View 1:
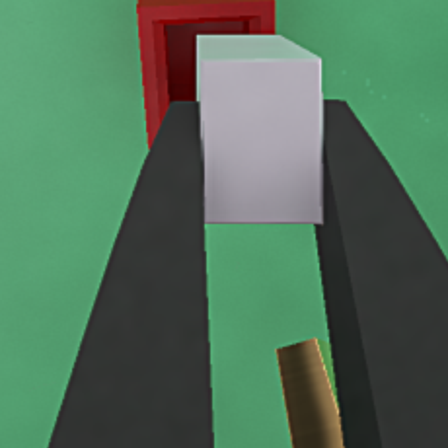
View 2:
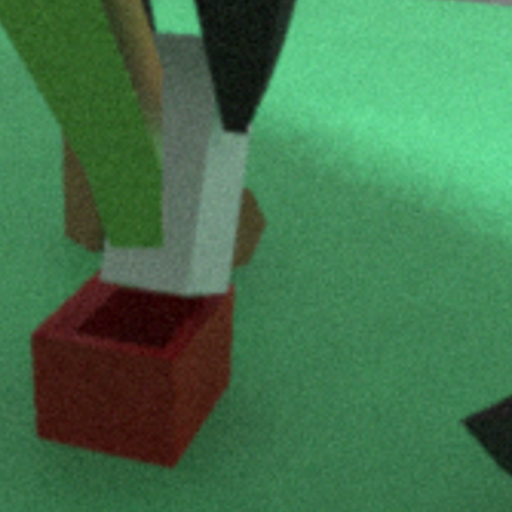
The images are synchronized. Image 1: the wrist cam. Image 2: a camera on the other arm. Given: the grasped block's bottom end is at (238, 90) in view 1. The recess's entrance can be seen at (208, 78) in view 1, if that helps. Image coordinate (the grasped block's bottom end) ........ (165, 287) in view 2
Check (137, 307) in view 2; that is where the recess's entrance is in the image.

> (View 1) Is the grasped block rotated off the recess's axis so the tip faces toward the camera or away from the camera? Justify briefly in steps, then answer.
If it were straight, the grasped block would be seen about 31° from end-on
It's seen about 10° from end-on
Its tail end leans 31 - 10 = 21° toward the camera, so its tip points away from the camera
So: Away
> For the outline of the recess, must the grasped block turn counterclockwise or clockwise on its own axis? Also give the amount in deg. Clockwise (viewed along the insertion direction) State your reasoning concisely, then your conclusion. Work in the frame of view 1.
Across its tip, its midline runs from (197, 91) to (279, 90)
Matched to the recess, that would run from (197, 92) to (279, 89)
So it's rolled about 2° clockwise
So: Counterclockwise, 2°
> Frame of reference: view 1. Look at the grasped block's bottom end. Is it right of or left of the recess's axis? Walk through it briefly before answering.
Tip at (238, 90), recess at (208, 78)
Gap along the axis ≈ 5.0 mm
Pushed straight in, it lands at (235, 78)
Its miss has a component of 27.1 px right
Scale that way ≈ 5.08 px/mm
Offset = 27.1 / 5.08 = 5.3 mm
So: Right
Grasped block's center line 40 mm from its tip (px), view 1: (260, 138)
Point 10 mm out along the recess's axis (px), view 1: (211, 105)
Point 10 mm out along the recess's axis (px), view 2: (137, 255)
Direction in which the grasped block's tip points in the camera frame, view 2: [-0.14, 0.97, 0.17]
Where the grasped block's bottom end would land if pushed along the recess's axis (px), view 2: (165, 312)
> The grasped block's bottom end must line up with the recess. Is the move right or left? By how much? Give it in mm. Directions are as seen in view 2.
Left, 5.0 mm
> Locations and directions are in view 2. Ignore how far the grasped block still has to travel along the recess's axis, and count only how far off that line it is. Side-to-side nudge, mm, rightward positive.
-5.0 mm
